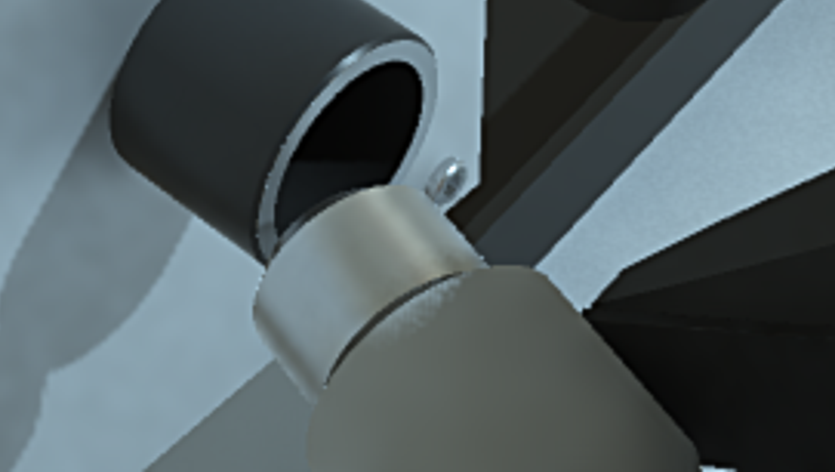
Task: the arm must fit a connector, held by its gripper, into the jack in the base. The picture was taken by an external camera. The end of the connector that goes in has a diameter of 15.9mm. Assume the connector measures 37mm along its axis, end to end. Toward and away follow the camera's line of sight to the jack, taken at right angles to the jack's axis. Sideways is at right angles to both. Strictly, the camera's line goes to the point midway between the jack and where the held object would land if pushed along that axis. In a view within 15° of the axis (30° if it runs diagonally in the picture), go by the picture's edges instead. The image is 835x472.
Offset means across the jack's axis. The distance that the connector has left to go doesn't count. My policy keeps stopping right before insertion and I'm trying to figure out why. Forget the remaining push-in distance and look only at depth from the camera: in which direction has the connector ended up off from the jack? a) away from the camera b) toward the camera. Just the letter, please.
b
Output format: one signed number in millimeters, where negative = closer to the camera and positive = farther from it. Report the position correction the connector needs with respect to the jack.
1.5
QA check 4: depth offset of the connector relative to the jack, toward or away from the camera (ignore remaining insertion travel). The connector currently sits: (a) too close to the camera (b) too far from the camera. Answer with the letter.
a
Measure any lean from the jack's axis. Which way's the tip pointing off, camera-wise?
Away from the camera.
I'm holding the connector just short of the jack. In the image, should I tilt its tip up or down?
Down
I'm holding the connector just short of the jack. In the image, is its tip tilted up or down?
Up
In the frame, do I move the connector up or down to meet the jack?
up
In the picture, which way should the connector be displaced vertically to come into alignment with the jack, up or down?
Up
